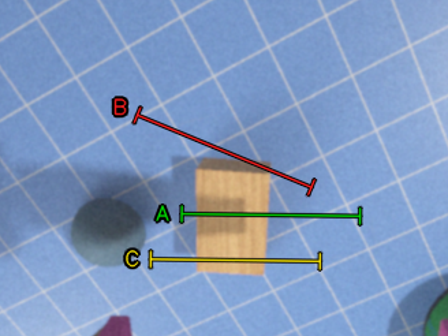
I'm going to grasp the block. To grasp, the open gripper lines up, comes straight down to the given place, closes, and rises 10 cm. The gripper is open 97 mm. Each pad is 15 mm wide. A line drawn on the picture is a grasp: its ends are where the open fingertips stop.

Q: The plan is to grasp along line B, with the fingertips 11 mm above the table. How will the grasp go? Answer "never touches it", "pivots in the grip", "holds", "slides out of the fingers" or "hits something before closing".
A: slides out of the fingers
